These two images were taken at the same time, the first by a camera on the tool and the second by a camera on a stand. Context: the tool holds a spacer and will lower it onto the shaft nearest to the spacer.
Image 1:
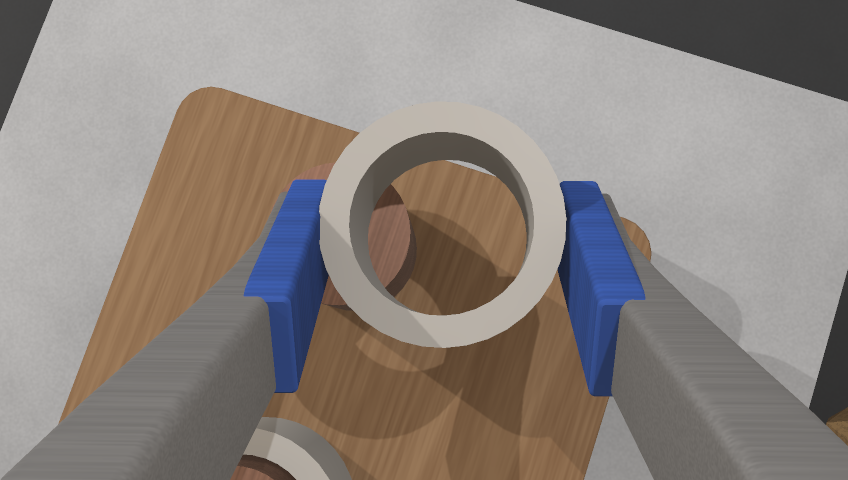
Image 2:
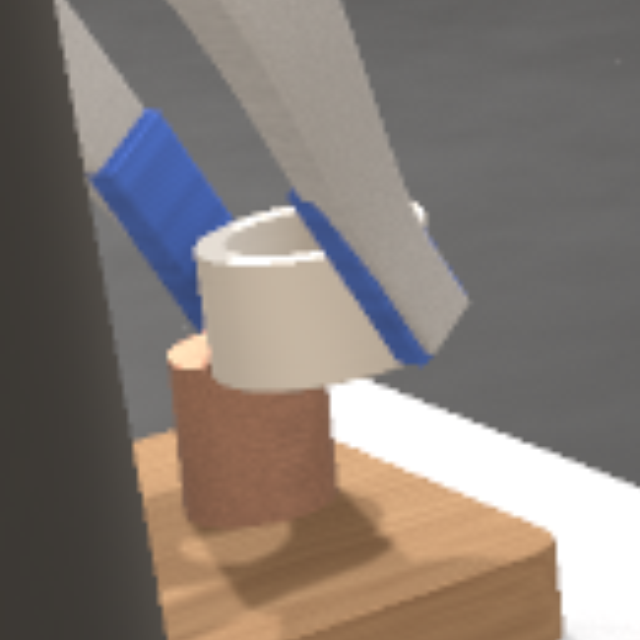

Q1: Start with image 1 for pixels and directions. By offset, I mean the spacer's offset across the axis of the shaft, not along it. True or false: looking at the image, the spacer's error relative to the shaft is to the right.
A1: True
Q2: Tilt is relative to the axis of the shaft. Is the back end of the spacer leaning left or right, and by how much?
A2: Left, 2°
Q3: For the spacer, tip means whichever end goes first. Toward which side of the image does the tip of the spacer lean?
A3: Right
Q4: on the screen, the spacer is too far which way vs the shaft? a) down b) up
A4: a
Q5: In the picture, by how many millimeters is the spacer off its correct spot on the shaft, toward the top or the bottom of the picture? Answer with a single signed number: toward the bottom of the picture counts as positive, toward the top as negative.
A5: +1.1 mm
